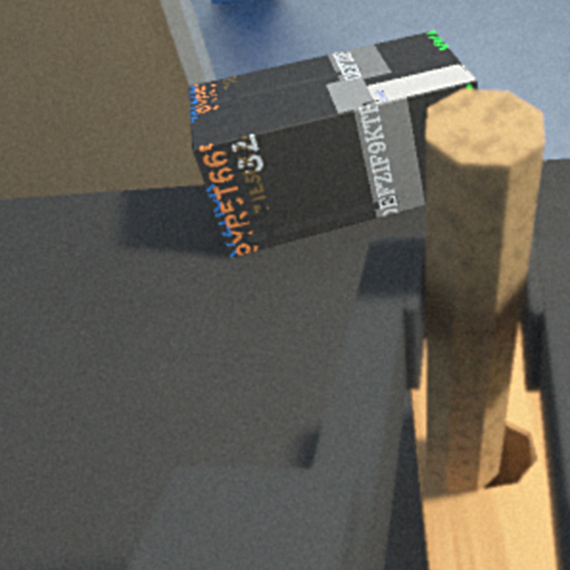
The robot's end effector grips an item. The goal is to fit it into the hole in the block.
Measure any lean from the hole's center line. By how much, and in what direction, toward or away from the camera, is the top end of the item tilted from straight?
12° toward the camera
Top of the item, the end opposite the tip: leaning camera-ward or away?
Camera-ward
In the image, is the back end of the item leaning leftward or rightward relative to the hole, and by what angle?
Rightward, 7°
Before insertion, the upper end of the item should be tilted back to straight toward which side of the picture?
Left
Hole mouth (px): (494, 453)
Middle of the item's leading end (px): (462, 457)
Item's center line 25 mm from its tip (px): (467, 390)
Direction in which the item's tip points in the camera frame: [-0.03, 0.70, 0.72]
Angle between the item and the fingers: 72°
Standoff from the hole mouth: 0.0019 m
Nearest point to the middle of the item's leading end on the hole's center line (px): (493, 447)
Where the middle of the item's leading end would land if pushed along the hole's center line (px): (463, 463)
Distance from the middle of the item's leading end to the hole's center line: 0.0067 m
